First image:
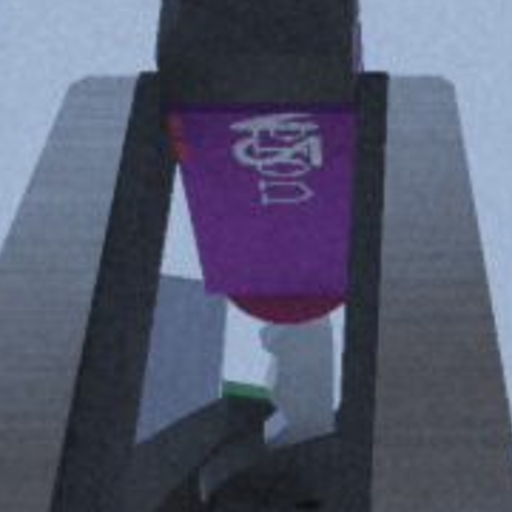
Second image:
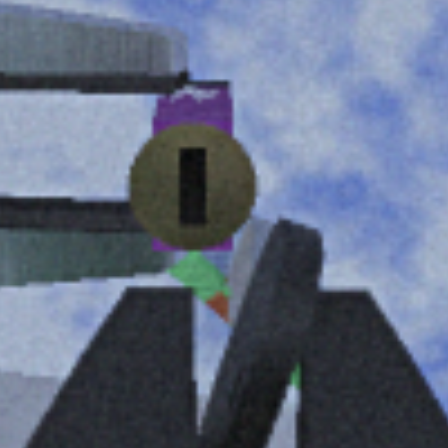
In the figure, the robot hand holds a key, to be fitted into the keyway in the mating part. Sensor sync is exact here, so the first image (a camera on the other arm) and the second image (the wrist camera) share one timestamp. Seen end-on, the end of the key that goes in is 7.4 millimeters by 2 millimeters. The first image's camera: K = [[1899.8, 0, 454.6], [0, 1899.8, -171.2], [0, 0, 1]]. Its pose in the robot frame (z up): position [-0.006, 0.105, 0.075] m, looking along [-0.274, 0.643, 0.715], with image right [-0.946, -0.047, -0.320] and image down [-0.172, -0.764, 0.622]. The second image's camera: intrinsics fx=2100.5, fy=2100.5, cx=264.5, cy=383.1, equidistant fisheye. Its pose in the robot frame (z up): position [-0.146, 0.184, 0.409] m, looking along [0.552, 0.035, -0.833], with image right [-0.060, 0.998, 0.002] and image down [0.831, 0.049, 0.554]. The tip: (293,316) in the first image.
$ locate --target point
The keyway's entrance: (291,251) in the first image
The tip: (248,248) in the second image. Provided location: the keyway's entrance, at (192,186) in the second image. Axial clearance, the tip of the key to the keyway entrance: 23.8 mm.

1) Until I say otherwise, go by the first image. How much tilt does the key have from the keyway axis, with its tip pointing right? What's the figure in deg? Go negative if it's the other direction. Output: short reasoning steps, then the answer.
Tip at (293,316)
30 mm back along its center line: (299,441)
If it were straight, that would be at (311,440)
The difference has a component of 11.8 px left
At about 9.28 px/mm, that's 11.8 / 9.28 = 1.3 mm
Its rear end leans asin(1.3 / 30) = 2° that way, so its tip points right
=> 2

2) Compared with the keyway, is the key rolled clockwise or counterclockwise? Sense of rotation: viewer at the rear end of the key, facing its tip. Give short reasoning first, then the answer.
Across its tip, its midline runs from (282,319) to (304,313)
Matched to the keyway, that would run from (281,316) to (304,316)
So it's rolled about 19° clockwise
=> Clockwise

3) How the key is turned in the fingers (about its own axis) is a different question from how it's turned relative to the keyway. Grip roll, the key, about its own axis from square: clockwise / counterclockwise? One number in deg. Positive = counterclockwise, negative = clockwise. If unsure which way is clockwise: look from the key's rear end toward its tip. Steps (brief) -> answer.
Across its tip, its midline runs from (282,319) to (304,313)
Square in the fingers, that would run from (281,316) to (304,316)
So it's rolled about 19° clockwise
=> -19

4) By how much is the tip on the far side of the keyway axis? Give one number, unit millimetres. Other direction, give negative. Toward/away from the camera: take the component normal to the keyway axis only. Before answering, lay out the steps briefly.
Tip at (293,316), keyway at (291,251)
Gap along the axis ≈ 23.8 mm
Pushed straight in, it lands at (275,194)
Its miss has a component of 58.9 px away from the camera
Scale that way ≈ 10.36 px/mm
Offset = 58.9 / 10.36 = 5.7 mm
=> 5.7
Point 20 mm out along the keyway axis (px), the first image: (305,353)
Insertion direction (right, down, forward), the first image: [0.00, -0.64, -0.76]
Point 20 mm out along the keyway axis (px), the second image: (189,222)
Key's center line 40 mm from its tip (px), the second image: (253,375)
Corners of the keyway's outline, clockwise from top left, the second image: (179,148), (205,148), (205,225), (179,225)
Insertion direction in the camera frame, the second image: [-0.02, -0.26, 0.97]
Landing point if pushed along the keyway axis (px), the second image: (245,203)
